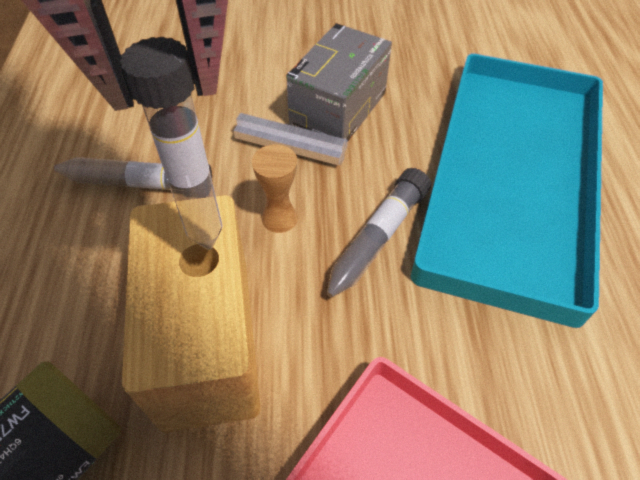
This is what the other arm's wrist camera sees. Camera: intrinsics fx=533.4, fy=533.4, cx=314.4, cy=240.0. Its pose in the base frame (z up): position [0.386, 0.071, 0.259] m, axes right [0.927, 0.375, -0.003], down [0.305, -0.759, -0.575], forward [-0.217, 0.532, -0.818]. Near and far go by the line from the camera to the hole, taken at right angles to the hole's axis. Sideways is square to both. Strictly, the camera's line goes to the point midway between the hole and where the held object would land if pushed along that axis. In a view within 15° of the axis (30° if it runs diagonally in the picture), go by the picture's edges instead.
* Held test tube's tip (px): (209, 246)
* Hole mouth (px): (199, 260)
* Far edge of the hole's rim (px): (194, 244)
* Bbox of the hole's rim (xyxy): [179, 243, 219, 277]
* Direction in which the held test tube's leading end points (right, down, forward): [0.00, 0.57, 0.82]
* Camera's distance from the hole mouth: 24.8 cm
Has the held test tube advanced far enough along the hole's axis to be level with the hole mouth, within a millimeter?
No
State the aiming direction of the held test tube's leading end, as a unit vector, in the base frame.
[0.00, 0.00, -1.00]
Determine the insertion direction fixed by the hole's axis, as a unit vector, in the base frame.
[0.00, 0.00, -1.00]
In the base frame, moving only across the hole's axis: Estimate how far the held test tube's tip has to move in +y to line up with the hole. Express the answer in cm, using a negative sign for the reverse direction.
-0.42
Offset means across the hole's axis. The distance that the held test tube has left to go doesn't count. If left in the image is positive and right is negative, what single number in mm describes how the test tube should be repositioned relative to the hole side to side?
+6.1 mm
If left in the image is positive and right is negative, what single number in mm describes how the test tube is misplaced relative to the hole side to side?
-6.1 mm
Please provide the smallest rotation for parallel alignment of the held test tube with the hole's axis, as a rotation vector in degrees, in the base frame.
[0, 0, 0]
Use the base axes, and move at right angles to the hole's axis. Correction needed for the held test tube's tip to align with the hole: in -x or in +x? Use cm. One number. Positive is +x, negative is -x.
-0.44
